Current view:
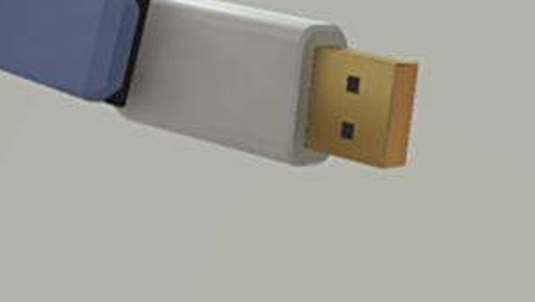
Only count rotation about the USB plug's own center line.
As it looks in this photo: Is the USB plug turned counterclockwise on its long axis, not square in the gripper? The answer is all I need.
yes
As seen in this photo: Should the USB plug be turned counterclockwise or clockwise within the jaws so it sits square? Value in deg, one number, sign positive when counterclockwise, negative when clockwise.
-7
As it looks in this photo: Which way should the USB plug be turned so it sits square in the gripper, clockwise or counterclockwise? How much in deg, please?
clockwise, 7°
